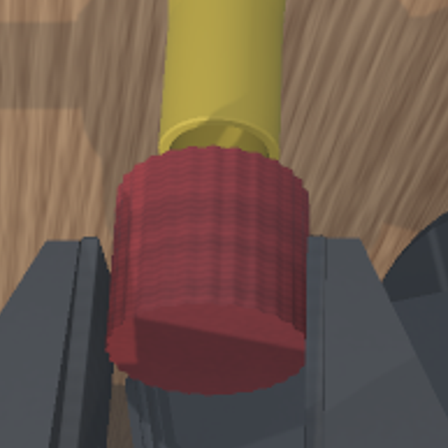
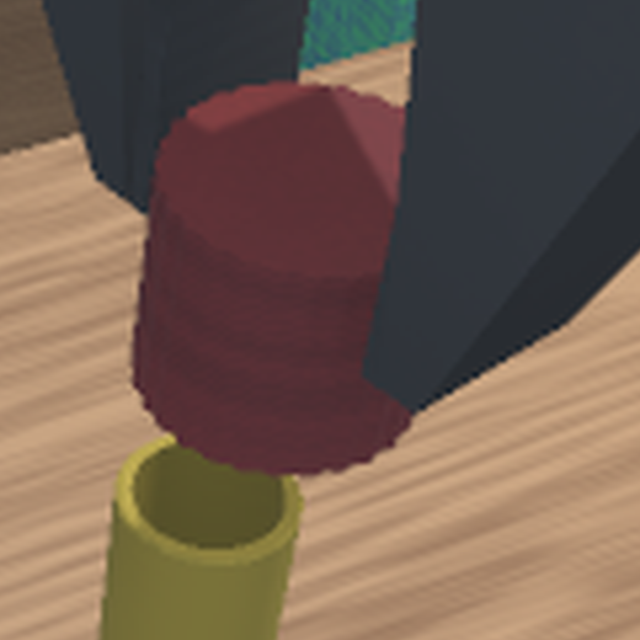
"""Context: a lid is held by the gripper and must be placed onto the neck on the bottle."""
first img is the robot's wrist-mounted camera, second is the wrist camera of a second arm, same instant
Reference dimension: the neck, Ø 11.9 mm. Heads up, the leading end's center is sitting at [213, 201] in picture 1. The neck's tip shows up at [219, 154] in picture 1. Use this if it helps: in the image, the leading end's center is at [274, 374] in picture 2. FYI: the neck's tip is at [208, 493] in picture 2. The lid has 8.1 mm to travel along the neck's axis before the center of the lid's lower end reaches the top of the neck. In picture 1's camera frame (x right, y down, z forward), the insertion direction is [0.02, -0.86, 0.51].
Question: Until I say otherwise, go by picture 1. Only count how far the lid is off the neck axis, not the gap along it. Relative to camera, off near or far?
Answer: Near

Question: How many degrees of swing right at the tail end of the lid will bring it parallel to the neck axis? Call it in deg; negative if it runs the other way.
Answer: -1

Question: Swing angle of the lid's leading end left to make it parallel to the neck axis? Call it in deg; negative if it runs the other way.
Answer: -1
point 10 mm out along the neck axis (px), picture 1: [214, 241]
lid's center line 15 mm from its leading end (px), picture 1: [208, 346]
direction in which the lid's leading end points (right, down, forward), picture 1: [0.00, -0.86, 0.50]
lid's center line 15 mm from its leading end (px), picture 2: [311, 182]
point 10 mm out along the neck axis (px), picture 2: [226, 378]
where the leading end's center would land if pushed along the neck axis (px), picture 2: [258, 466]
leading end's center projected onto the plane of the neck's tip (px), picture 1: [216, 129]
